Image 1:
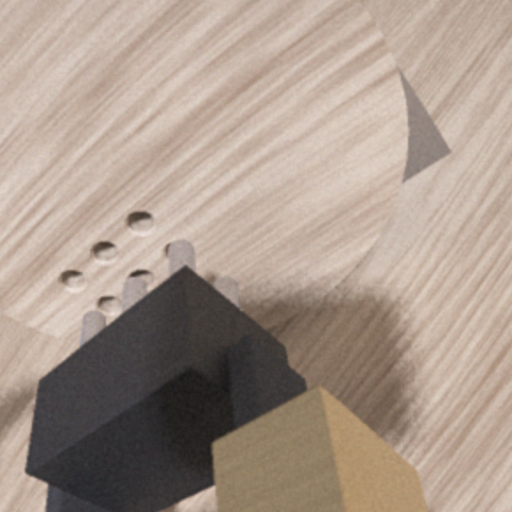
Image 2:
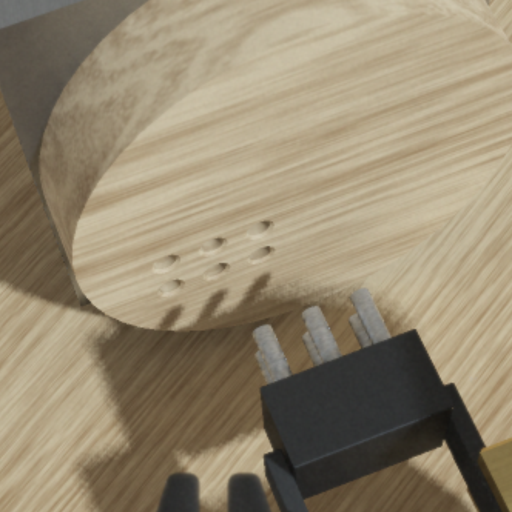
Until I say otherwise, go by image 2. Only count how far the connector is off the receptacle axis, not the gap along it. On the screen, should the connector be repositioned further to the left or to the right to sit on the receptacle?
It should be repositioned further to the left.
